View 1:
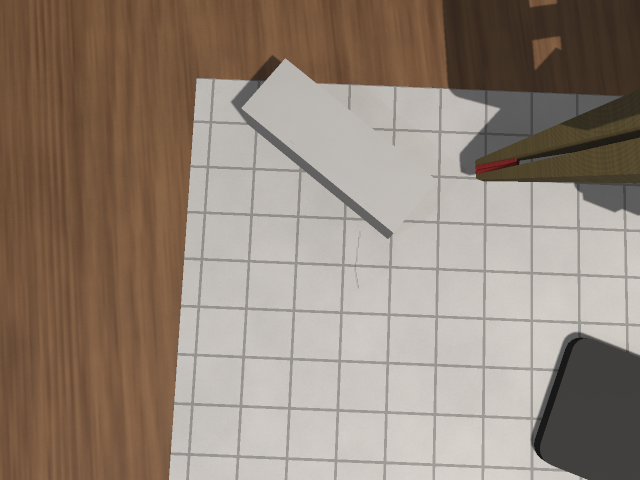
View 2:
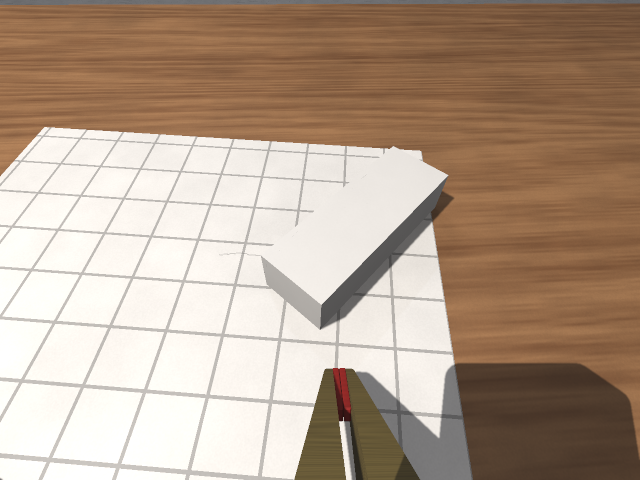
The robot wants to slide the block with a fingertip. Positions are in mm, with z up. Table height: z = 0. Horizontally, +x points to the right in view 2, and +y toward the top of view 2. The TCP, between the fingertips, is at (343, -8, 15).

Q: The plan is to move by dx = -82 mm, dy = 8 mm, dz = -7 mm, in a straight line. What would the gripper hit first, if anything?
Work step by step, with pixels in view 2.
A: Path of the gripper's tip: (338, 373) to (130, 357)
Height above the table: 15 mm to 9 mm
Nothing is in the way.
Answer: Nothing
